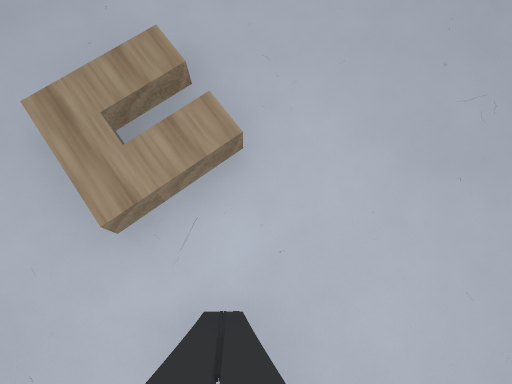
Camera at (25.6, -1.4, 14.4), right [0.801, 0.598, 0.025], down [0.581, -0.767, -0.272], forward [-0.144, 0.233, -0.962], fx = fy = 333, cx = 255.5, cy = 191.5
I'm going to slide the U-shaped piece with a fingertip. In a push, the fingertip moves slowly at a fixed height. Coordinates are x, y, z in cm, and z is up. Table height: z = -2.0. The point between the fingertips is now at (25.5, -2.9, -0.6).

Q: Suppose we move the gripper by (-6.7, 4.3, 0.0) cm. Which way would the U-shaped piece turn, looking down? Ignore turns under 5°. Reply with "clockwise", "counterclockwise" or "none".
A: counterclockwise

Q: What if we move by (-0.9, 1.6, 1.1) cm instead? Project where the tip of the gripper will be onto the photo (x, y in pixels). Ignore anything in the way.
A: (228, 269)

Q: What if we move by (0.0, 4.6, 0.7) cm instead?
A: (288, 225)
